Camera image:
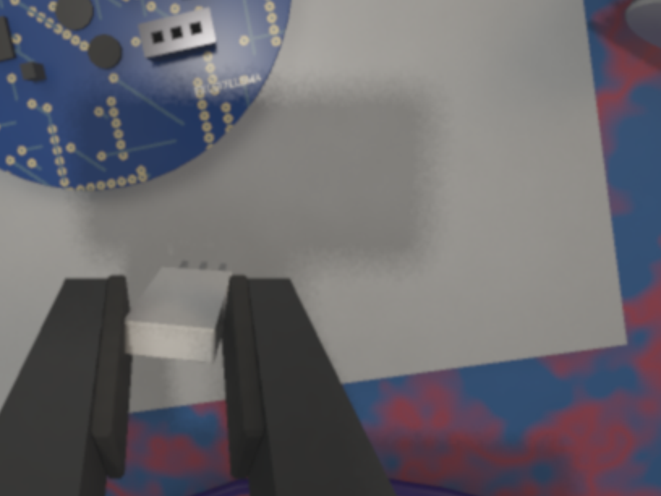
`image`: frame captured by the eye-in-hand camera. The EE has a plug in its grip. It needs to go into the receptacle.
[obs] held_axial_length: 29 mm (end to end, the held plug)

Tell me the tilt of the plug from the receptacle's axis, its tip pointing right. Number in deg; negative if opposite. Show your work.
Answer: Tip at [204, 264]
20 mm back along its center line: [182, 311]
If it were straight, that would be at [198, 309]
The difference has a component of 15.4 px left
At about 7.05 px/mm, that's 15.4 / 7.05 = 2.2 mm
Its rear end leans asin(2.2 / 20) = 6° that way, so its tip points right
So: 6
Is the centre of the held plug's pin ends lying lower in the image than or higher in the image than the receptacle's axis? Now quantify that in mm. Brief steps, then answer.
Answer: Tip at [204, 264], receptacle at [176, 32]
Gap along the axis ≈ 2.4 mm
Pushed straight in, it lands at [205, 260]
Its miss has a component of 227.4 px down in the image
Scale that way ≈ 5.47 px/mm
Offset = 227.4 / 5.47 = 41.6 mm
So: Lower, 41.6 mm
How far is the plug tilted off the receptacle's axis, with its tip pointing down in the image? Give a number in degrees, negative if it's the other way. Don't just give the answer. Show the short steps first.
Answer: Tip at [204, 264]
20 mm back along its center line: [182, 311]
If it were straight, that would be at [198, 309]
The difference has a component of 3.2 px down in the image
At about 6.78 px/mm, that's 3.2 / 6.78 = 0.5 mm
Its rear end leans asin(0.5 / 20) = 1° that way, so its tip points up in the image
So: -1
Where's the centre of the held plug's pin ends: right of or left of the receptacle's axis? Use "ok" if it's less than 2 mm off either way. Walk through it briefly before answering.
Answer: Tip at [204, 264], receptacle at [176, 32]
Gap along the axis ≈ 2.4 mm
Pushed straight in, it lands at [205, 260]
Its miss has a component of 29.1 px right
Scale that way ≈ 5.47 px/mm
Offset = 29.1 / 5.47 = 5.3 mm
So: Right
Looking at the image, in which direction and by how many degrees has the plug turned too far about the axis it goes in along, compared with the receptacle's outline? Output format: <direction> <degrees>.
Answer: clockwise 12
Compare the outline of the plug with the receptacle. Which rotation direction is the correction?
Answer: Counterclockwise
